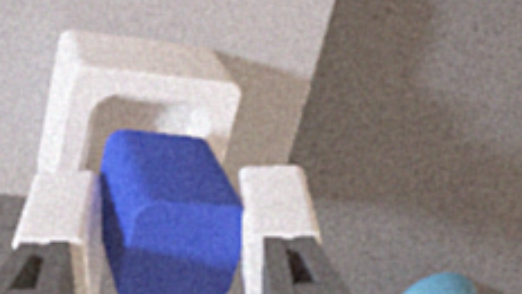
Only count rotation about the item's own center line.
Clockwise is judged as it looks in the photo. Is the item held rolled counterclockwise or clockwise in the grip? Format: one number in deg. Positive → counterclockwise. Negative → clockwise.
-15

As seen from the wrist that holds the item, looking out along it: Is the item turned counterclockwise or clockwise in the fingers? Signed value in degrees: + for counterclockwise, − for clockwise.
-15

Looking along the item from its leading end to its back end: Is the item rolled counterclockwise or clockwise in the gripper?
counterclockwise

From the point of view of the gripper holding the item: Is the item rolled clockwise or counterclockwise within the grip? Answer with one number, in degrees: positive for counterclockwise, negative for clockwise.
-15
